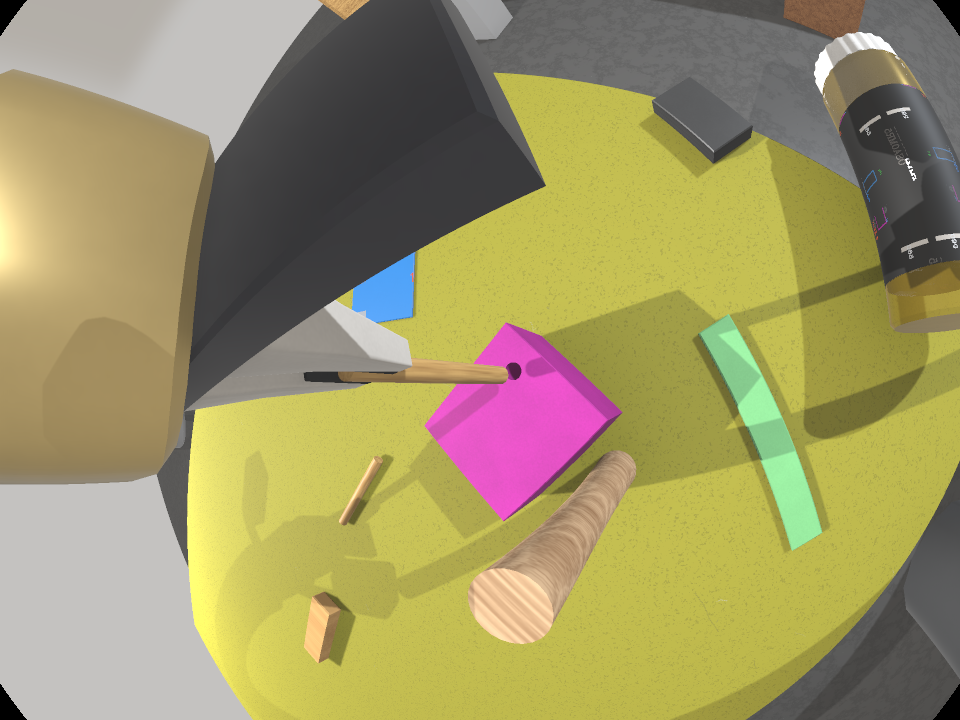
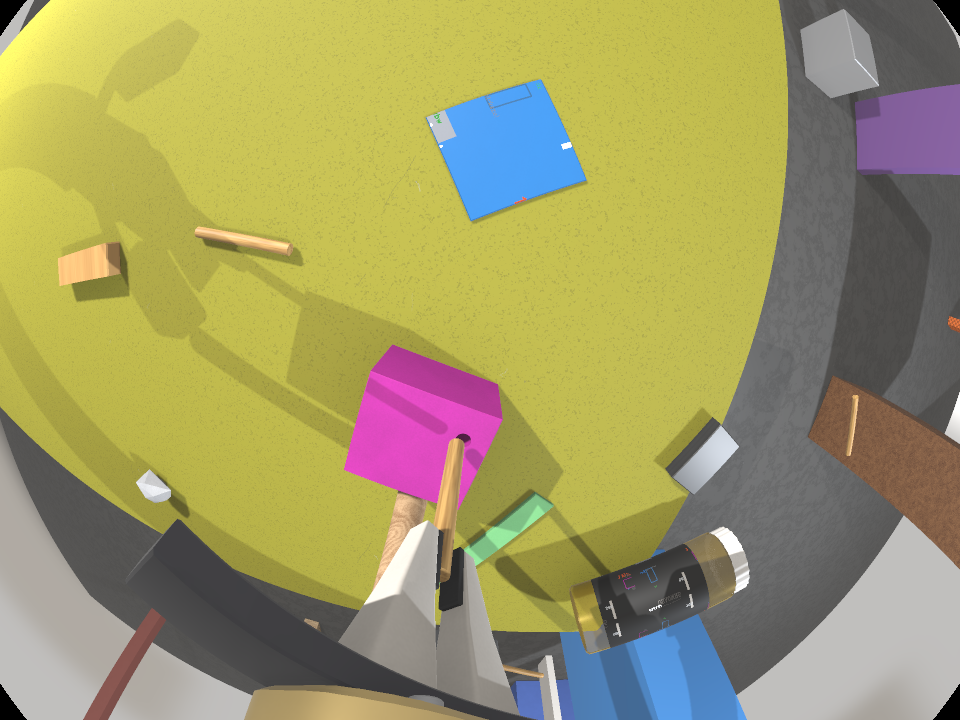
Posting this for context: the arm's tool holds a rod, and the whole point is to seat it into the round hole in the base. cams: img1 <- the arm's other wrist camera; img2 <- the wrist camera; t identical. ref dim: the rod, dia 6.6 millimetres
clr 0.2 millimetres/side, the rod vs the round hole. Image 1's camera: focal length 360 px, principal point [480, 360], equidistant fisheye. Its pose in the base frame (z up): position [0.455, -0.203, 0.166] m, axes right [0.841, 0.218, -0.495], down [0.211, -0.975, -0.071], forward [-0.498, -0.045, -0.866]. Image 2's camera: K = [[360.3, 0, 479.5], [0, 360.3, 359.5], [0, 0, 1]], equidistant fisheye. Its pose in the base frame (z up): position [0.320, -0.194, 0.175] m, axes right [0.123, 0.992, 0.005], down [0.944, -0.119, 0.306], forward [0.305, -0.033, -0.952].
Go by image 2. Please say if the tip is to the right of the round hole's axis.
no
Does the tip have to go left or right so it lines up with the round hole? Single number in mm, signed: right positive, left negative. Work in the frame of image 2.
2.6
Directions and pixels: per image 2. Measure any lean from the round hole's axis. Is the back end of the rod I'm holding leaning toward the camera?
Yes.
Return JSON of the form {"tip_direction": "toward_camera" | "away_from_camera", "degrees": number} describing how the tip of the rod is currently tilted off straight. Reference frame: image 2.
{"tip_direction": "away_from_camera", "degrees": 1.9}
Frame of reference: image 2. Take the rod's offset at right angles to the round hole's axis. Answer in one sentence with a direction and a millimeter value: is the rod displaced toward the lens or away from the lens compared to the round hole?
It is displaced 1.2 mm toward the lens.
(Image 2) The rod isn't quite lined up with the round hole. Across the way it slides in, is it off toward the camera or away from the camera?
toward
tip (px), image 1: [500, 375]
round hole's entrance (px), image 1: [513, 371]
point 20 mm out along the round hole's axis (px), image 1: [488, 368]
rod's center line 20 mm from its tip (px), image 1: [470, 373]
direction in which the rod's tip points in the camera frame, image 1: [0.53, 0.06, 0.85]
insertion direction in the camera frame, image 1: [0.50, 0.07, 0.87]
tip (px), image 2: [456, 445]
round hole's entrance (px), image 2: [463, 440]
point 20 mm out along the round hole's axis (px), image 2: [461, 466]
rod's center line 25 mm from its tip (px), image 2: [451, 479]
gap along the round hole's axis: 6.4 mm
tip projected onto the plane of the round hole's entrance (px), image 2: [457, 437]
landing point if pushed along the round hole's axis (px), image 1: [507, 375]
